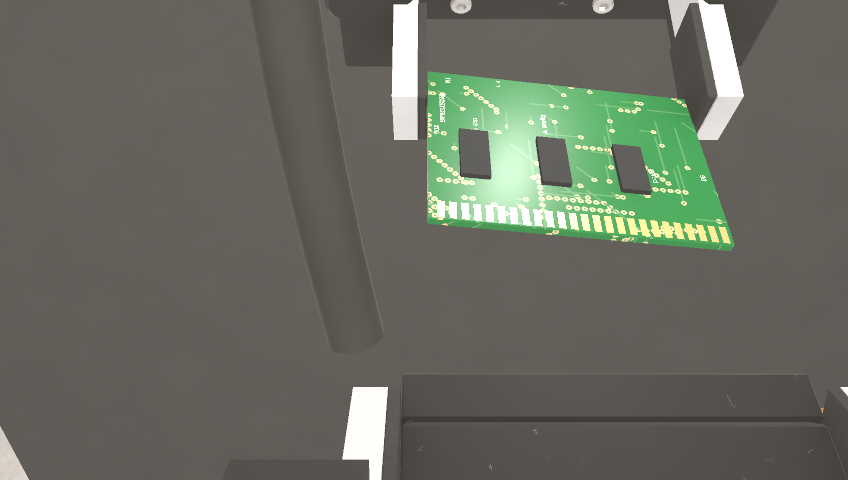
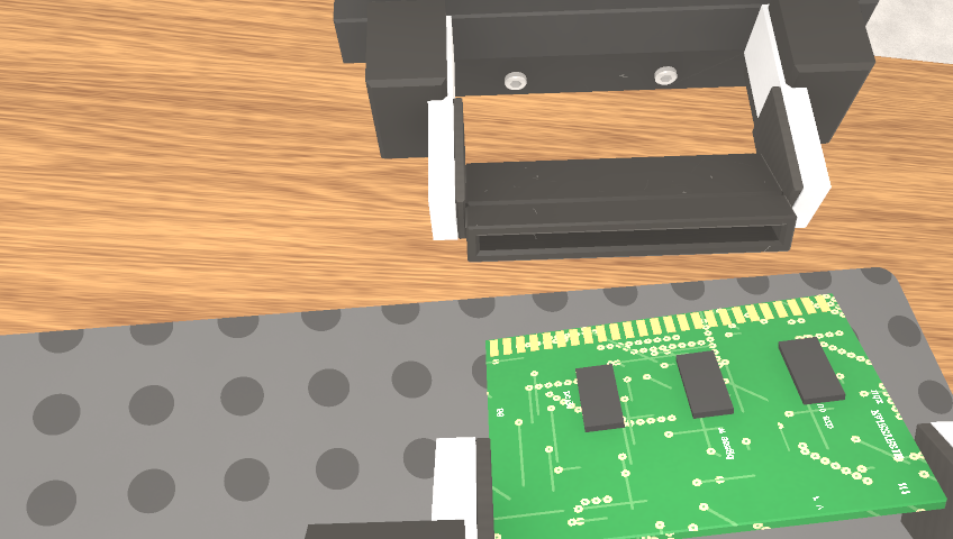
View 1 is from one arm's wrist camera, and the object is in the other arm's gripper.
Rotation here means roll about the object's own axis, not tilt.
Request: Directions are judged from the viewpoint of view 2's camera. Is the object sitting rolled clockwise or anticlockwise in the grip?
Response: anticlockwise
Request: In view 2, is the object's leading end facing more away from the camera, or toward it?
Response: away
